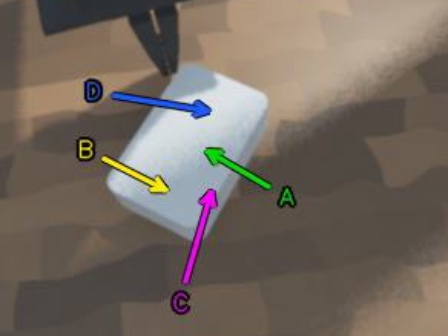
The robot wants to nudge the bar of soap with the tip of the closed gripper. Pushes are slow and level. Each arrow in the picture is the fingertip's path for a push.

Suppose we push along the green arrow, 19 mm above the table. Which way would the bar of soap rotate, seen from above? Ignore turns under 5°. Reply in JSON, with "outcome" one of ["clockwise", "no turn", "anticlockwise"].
{"outcome": "no turn"}
